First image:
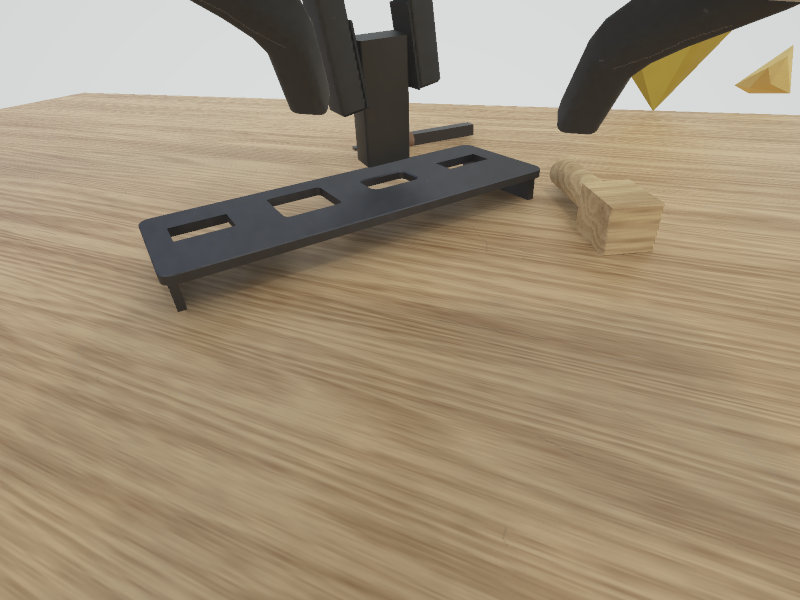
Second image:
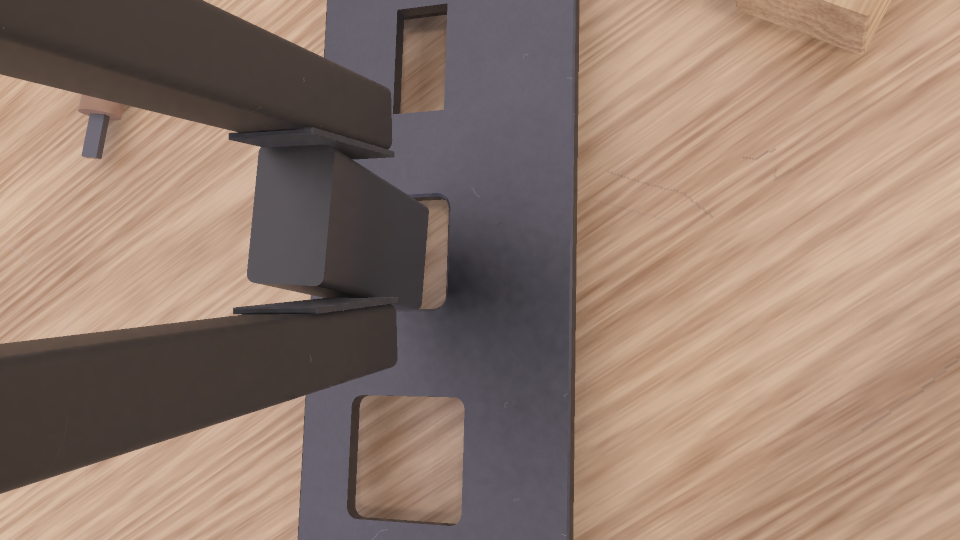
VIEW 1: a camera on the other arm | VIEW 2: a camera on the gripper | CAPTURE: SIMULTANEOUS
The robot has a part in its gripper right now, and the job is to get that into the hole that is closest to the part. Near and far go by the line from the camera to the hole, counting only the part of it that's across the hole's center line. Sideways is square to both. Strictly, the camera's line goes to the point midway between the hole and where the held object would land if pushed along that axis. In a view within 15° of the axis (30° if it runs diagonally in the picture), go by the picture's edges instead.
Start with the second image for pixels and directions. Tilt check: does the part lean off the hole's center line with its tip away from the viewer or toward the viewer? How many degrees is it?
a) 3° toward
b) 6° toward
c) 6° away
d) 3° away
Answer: c
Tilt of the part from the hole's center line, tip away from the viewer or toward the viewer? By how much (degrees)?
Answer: Away, 6°
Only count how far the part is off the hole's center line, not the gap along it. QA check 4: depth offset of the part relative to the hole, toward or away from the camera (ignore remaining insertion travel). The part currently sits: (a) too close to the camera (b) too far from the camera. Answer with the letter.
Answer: a
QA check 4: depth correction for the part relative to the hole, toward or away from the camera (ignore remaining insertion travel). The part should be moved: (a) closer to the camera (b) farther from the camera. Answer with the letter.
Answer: b
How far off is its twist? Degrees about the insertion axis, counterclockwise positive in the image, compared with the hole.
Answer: -3
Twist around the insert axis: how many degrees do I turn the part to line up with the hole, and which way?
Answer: 3°, counterclockwise
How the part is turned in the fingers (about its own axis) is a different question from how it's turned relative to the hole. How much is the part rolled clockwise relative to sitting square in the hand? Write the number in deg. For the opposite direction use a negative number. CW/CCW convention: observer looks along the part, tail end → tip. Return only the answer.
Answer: 4
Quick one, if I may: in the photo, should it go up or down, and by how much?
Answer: Up, 2 mm
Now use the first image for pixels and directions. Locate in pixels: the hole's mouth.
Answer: (389, 179)
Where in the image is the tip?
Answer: (383, 158)
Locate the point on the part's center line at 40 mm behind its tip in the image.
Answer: (378, 55)
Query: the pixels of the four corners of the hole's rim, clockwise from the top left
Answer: (358, 181), (402, 170), (419, 178), (374, 189)
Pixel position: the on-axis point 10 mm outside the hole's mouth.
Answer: (387, 157)
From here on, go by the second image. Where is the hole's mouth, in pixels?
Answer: (412, 252)
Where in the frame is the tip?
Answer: (395, 256)
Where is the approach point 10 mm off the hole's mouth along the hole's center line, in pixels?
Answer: (391, 243)
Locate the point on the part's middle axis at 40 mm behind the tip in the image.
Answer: (309, 221)
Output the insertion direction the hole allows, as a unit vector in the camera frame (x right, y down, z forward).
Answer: [0.33, 0.15, 0.93]
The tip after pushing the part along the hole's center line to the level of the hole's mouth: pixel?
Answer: (417, 264)
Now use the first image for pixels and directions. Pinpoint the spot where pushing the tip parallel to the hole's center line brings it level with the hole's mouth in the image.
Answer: (385, 181)
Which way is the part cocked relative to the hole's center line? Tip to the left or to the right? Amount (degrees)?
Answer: Left, 1°
